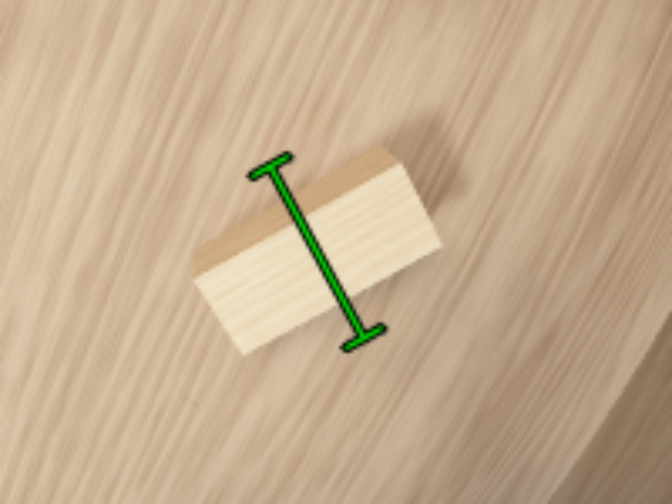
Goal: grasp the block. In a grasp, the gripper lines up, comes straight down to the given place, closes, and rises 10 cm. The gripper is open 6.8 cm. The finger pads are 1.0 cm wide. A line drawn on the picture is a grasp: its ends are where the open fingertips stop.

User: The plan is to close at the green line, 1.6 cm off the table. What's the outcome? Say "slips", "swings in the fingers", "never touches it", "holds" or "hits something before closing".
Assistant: holds
